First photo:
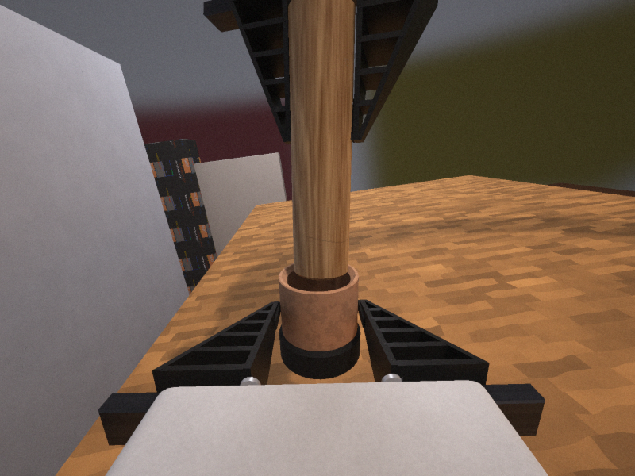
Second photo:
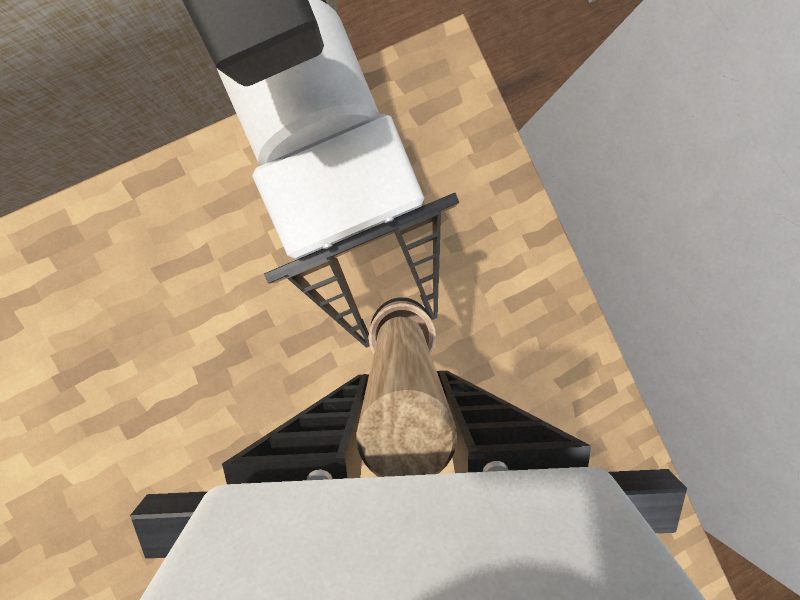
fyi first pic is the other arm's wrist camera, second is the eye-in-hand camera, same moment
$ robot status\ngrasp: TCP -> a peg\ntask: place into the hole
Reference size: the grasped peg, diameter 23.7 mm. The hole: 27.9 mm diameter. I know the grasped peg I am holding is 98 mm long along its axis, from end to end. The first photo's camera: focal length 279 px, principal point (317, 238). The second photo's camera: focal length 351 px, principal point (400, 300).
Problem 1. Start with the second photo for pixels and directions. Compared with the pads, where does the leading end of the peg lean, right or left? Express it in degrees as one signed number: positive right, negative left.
0
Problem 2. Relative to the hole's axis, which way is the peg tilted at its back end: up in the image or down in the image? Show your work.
Leading end at (400, 339)
50 mm back along its center line: (402, 371)
If it were straight, that would be at (401, 361)
The difference has a component of 10.6 px down in the image
At about 2.69 px/mm, that's 10.6 / 2.69 = 3.9 mm
Its back end leans asin(3.9 / 50) = 4° that way, so its leading end points up in the image
=> Down
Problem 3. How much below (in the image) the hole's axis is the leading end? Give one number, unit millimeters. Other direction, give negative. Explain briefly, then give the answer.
Leading end at (400, 339), hole at (402, 337)
Gap along the axis ≈ 1.0 mm
Pushed straight in, it lands at (400, 338)
Its miss has a component of 1.5 px down in the image
Scale that way ≈ 1.94 px/mm
Offset = 1.5 / 1.94 = 0.8 mm
=> 0.8
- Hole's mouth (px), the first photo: (318, 273)
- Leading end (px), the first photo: (321, 271)
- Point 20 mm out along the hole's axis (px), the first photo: (317, 229)
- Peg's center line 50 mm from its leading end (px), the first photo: (321, 150)
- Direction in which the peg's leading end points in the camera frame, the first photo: [0.00, 0.97, 0.24]
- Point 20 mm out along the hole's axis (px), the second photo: (402, 344)
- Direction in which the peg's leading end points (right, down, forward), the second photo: [-0.01, -0.13, 0.99]
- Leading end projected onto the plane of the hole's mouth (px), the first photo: (321, 273)
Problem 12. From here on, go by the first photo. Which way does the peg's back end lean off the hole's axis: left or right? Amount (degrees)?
Right, 1°
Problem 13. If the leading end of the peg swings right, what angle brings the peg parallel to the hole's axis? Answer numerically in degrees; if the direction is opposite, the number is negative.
1
